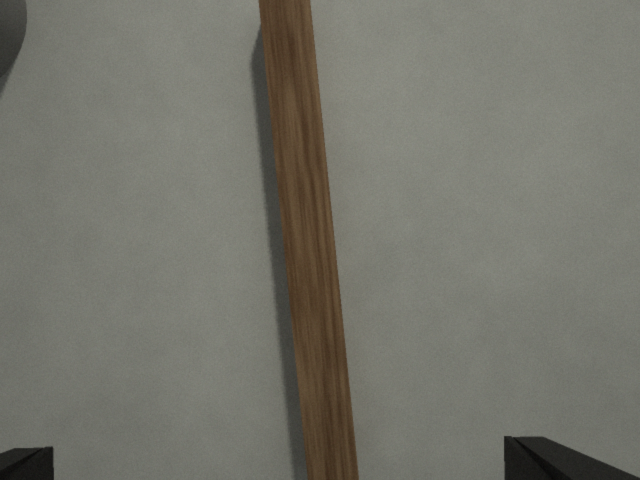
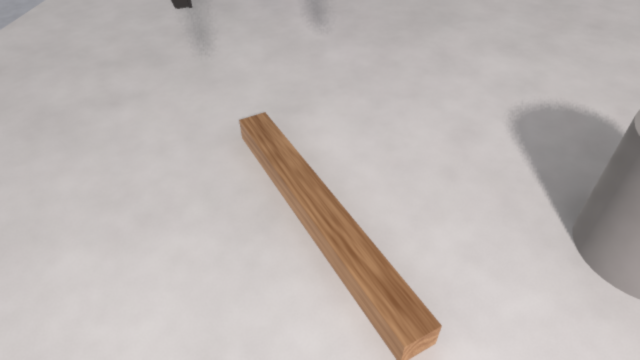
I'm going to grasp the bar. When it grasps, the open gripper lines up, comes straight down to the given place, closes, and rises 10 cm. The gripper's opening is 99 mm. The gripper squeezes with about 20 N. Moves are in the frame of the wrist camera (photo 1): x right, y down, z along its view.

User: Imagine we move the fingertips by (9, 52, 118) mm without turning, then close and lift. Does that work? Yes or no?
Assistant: Yes

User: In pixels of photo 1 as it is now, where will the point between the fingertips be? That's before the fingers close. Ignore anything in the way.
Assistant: (320, 478)

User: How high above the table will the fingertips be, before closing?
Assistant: 8 mm

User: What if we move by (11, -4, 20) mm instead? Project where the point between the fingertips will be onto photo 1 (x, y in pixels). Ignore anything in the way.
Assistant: (326, 430)

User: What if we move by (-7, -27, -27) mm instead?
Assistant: (228, 395)

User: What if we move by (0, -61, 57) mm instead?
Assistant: (292, 216)
